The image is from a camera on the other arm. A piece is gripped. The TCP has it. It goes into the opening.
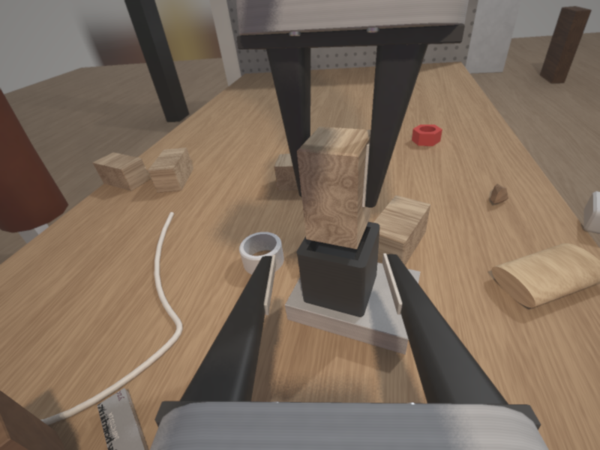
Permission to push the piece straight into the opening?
Yes. It's lined up and straight, so push it straight in.

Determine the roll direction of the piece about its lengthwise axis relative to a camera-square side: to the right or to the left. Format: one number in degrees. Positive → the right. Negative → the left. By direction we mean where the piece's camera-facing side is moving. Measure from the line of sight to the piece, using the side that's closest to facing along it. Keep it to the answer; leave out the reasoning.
-18
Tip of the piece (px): (338, 229)
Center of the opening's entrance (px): (339, 238)
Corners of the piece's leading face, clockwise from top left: (324, 212), (367, 219), (355, 248), (308, 239)
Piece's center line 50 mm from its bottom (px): (336, 154)
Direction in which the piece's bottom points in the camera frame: [0.09, 0.79, 0.60]
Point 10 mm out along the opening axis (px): (339, 225)
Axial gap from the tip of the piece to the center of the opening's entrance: 7.1 mm
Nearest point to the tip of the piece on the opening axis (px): (339, 229)
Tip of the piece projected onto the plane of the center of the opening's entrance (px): (339, 238)
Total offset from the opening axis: 0.2 mm
